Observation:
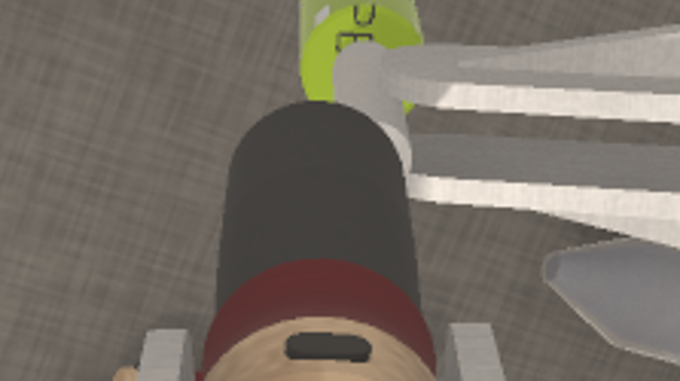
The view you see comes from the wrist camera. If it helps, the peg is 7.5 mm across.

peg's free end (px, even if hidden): (375, 163)
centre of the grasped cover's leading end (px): (316, 186)
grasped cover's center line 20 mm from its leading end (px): (317, 256)
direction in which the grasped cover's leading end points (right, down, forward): [0.00, -0.42, 0.91]
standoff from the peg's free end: 7.2 mm
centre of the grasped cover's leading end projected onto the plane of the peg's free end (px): (315, 164)
